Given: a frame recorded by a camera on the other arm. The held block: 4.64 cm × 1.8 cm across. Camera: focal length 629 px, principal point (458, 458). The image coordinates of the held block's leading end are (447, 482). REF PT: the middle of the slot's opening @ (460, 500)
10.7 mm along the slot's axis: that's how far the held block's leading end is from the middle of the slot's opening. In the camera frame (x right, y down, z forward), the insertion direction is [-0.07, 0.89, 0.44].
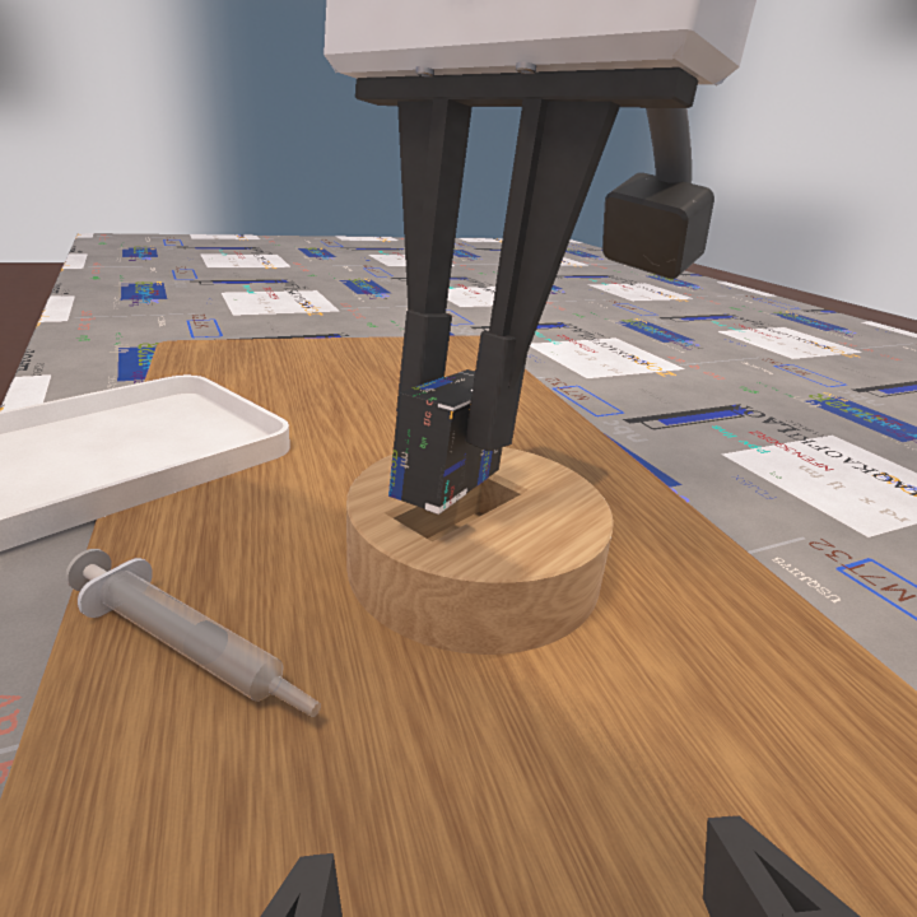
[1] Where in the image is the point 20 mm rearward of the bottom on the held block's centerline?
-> (455, 426)
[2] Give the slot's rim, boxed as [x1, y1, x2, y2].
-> [392, 471, 522, 537]
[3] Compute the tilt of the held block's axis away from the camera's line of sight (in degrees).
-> 67
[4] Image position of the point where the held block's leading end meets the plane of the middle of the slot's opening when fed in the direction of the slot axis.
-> (445, 509)
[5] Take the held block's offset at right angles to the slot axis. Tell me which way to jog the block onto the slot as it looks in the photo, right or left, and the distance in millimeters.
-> Right, 4.8 millimeters
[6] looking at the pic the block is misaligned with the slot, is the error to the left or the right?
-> to the left
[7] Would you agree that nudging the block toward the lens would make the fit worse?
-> Yes
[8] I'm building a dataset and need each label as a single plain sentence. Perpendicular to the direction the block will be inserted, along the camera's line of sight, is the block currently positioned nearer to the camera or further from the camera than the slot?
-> It is positioned nearer to the camera.
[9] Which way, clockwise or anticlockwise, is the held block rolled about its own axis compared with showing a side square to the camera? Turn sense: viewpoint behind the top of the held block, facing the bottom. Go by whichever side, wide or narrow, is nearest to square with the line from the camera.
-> Clockwise
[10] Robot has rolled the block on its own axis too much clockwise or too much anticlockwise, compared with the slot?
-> anticlockwise
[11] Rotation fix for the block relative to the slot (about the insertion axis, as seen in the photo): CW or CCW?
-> CW
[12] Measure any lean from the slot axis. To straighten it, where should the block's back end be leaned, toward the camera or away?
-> It should be leaned toward the camera.
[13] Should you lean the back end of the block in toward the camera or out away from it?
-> toward
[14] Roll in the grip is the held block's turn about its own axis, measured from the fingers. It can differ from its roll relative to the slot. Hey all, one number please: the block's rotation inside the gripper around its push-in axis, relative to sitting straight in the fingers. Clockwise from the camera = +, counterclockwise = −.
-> -15°
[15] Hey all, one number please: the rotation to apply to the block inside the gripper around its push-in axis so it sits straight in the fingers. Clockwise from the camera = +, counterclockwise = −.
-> 15°
